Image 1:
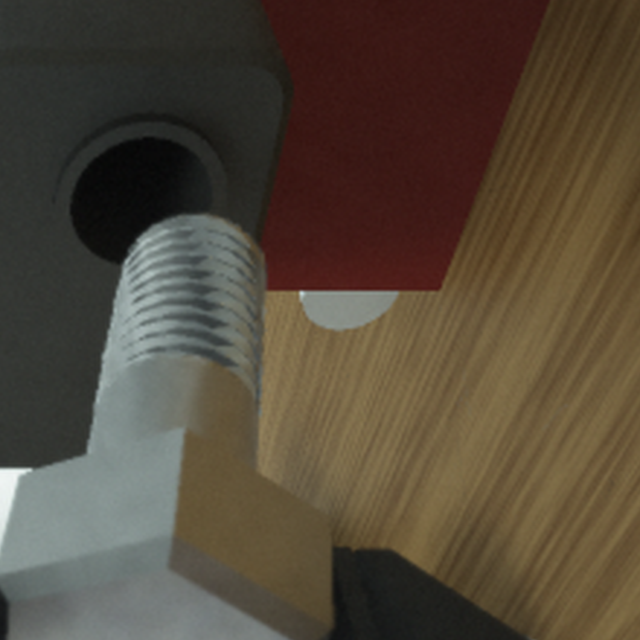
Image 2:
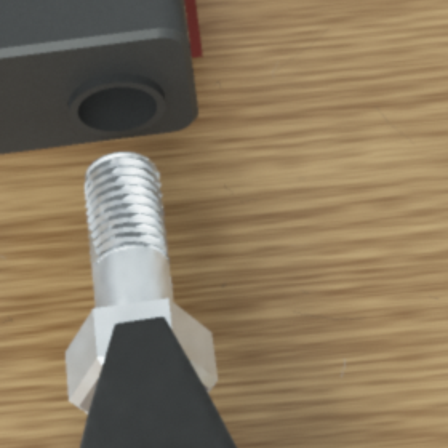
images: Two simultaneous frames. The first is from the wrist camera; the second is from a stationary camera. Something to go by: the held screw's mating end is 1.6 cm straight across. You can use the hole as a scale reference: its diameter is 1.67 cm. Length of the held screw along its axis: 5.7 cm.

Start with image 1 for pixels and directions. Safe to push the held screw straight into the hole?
No. Tilt the held screw's back end 10° to the right and 4° away from the viewer, pivoting on its leading end. Shift the held screw 4.2 mm to the left and 2.3 mm toward the viewer. Then guide it straight in.
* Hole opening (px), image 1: [140, 204]
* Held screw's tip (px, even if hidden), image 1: [193, 274]
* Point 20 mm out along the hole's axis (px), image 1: [157, 303]
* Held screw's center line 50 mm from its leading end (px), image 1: [152, 610]
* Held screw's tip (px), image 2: [121, 175]
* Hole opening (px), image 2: [117, 109]
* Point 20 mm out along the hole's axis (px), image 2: [126, 191]
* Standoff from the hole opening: 13.2 mm
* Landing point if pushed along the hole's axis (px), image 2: [115, 122]
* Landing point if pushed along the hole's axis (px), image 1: [179, 211]
